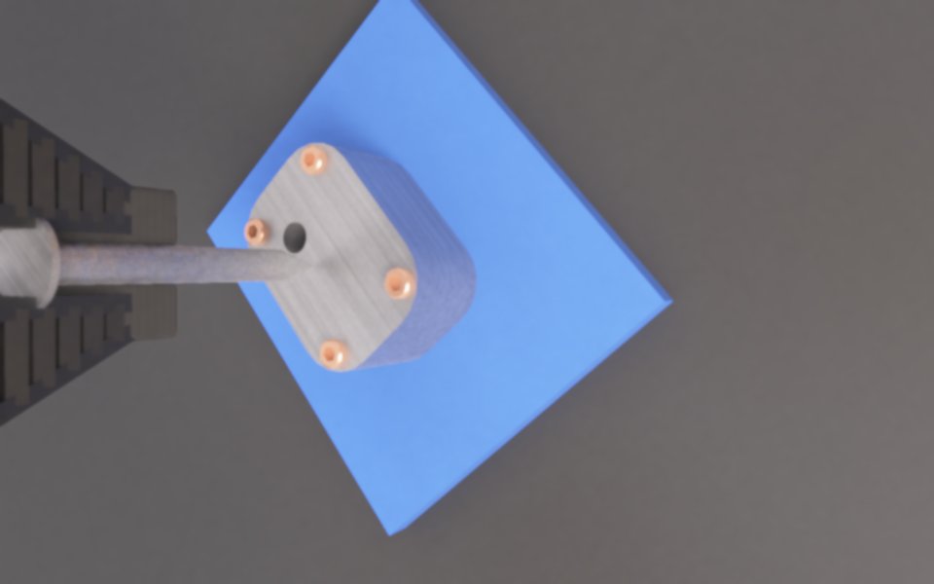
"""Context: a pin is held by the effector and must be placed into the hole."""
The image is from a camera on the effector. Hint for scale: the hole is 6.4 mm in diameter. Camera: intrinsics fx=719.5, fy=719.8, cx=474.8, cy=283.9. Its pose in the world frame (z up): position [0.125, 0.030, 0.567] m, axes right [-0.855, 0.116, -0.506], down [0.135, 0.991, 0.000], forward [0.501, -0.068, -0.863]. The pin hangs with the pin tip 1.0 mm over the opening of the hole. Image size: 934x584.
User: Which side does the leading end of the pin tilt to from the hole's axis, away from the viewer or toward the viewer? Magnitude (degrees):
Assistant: away, 1 degree
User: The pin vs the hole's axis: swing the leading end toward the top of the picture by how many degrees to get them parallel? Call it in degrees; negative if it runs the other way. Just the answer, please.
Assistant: -1
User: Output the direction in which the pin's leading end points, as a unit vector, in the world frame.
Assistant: [0.02, -0.02, -1.00]
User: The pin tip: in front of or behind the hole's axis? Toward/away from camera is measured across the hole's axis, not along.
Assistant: in front
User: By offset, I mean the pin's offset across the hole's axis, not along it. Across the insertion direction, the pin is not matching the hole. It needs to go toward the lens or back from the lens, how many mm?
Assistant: Back from the lens, 5.6 mm.
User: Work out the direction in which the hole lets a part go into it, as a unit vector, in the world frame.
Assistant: [0.00, 0.00, -1.00]
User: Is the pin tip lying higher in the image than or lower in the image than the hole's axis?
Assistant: lower
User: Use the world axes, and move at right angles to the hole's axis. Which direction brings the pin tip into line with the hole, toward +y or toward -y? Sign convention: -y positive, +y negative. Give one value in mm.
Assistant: 6.4
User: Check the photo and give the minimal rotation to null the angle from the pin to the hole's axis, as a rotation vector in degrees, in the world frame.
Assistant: [1, 1, 0]
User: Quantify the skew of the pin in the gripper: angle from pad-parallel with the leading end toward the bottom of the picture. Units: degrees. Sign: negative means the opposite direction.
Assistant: 0
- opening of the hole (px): (294,237)
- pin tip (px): (310,265)
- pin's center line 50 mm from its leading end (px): (56,263)
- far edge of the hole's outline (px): (283,237)
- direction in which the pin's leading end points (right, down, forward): [0.48, -0.02, 0.87]
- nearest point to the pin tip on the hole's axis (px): (290,237)
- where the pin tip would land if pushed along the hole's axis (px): (314,265)
